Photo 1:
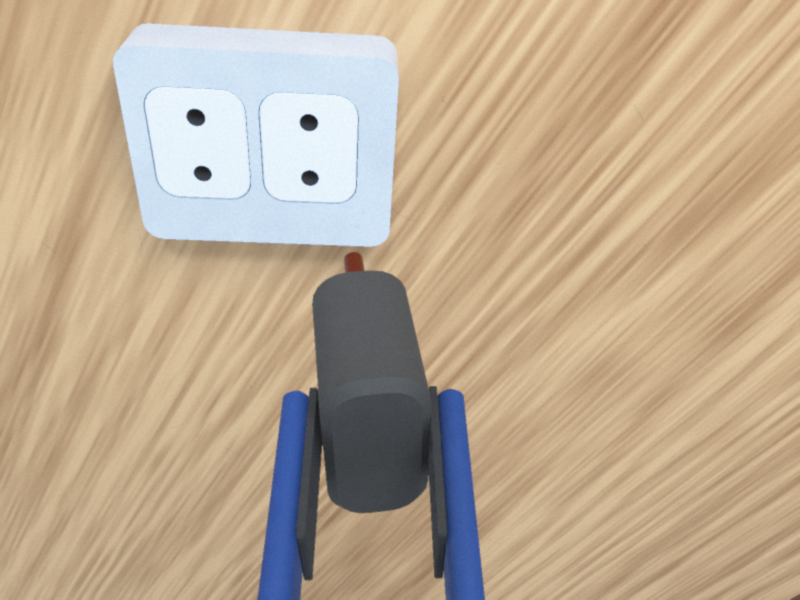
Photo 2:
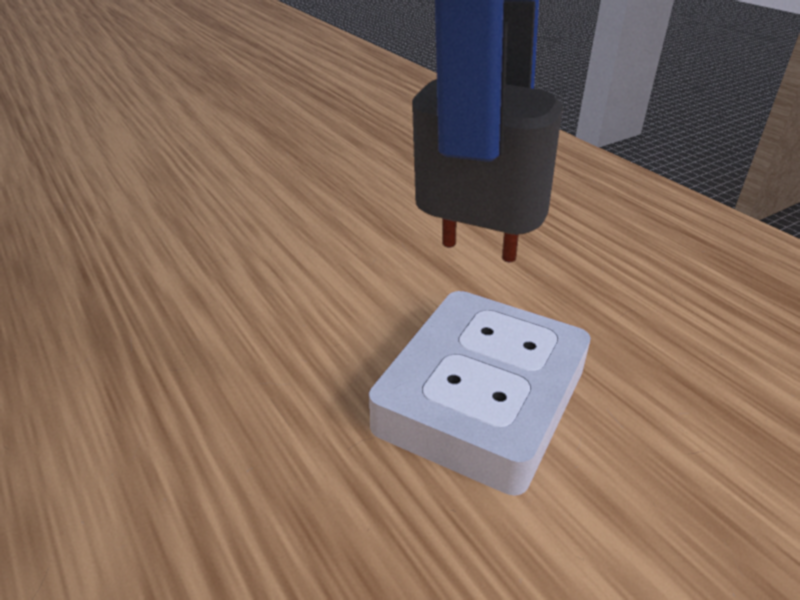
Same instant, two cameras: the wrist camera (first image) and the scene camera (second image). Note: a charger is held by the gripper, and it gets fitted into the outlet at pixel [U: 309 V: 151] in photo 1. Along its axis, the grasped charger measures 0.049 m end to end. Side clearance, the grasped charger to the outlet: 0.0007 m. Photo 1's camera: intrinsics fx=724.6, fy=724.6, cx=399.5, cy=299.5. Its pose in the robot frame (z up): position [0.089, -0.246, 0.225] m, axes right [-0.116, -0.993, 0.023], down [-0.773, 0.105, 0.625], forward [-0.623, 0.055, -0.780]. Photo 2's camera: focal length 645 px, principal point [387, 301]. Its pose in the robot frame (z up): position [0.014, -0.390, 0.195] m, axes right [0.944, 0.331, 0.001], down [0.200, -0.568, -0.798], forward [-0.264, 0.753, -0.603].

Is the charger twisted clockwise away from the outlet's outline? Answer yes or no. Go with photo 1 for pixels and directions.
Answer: No
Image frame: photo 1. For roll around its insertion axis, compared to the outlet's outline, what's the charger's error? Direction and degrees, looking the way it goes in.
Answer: Counterclockwise 3°
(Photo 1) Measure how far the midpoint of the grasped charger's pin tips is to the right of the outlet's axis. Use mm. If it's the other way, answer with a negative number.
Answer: +15.7
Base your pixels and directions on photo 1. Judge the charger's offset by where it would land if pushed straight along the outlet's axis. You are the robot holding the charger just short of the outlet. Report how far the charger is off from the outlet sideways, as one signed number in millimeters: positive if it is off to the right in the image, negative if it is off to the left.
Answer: +15.7 mm
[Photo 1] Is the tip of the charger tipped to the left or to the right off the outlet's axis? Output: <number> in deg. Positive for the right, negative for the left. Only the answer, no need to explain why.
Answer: -7
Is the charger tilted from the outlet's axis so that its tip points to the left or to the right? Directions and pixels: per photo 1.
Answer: Left
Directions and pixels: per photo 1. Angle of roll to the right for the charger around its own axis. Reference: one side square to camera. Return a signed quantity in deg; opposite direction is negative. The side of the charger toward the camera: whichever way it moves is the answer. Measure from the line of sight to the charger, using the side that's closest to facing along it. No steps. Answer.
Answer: +4
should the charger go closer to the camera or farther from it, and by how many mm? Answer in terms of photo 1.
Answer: farther from the camera, 2.3 mm
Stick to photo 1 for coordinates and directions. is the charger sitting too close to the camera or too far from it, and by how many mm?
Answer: too close to the camera, 2.3 mm
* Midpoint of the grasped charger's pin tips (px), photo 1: [354, 291]
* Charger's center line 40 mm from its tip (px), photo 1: [372, 419]
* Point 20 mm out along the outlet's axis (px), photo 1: [304, 183]
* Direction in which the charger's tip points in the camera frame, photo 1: [-0.14, -0.63, 0.77]
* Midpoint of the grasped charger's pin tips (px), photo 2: [478, 251]
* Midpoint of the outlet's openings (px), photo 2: [476, 387]
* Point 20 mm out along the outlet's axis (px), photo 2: [481, 348]
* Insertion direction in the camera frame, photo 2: [0.00, 0.80, 0.60]
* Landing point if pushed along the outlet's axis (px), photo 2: [461, 415]
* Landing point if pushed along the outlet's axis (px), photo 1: [360, 150]
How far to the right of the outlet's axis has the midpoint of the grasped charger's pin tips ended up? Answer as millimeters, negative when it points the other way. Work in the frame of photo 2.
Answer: -4.3
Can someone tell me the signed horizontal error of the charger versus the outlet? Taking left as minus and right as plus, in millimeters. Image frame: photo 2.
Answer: -4.3 mm
